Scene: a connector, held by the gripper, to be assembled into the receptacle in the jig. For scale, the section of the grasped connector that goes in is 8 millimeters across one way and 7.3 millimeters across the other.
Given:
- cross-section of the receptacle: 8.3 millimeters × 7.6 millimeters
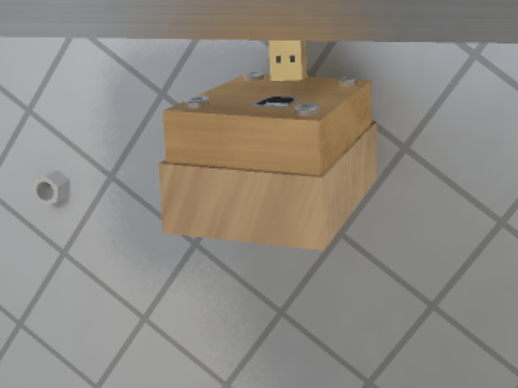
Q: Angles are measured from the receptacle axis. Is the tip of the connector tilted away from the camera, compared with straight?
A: No
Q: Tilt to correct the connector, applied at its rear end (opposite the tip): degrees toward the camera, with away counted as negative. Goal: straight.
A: 9°
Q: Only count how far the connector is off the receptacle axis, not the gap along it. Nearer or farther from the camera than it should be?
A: nearer
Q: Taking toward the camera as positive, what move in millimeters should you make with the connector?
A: -2.4 mm
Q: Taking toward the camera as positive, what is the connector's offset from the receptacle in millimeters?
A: 2.4 mm
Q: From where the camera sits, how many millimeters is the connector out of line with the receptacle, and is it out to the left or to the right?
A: 3.6 mm, to the right
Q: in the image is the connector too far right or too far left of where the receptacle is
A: too far right
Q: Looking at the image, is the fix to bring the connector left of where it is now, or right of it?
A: The fix is to bring it left.
